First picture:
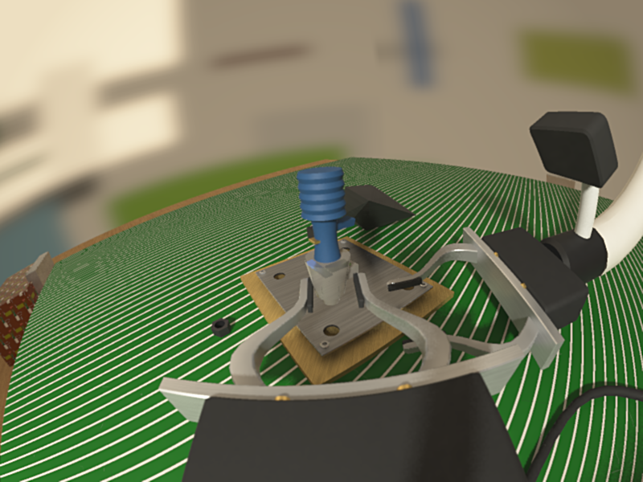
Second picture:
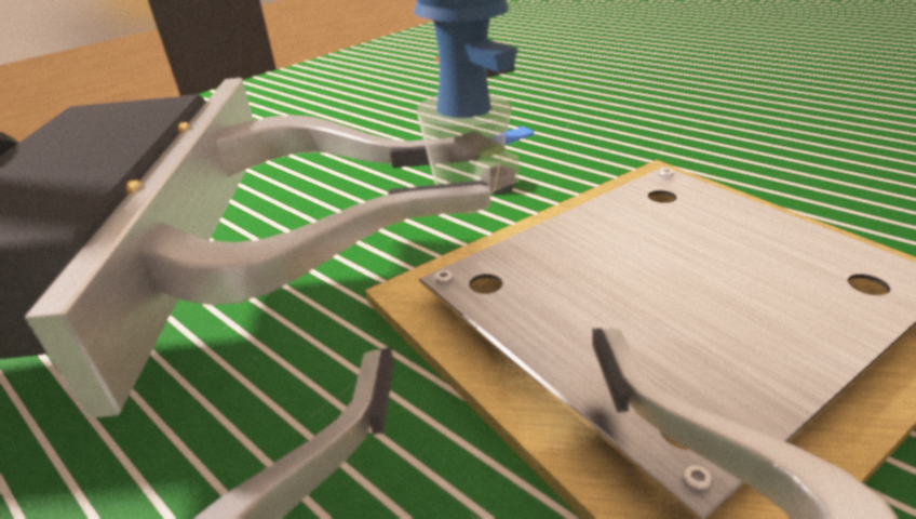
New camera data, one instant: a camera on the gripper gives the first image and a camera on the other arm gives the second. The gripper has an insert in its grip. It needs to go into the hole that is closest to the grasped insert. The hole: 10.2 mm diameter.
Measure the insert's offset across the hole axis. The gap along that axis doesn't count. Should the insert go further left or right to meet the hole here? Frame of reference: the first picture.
left
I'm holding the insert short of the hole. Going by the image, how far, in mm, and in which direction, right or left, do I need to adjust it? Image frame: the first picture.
1.7 mm, left
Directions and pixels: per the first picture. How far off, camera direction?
4.3 mm too close to the camera.
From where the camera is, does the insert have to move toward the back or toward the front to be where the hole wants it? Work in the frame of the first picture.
back
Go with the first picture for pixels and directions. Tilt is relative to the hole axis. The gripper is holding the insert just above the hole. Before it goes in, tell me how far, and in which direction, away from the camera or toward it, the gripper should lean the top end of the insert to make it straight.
2 degrees, toward the camera
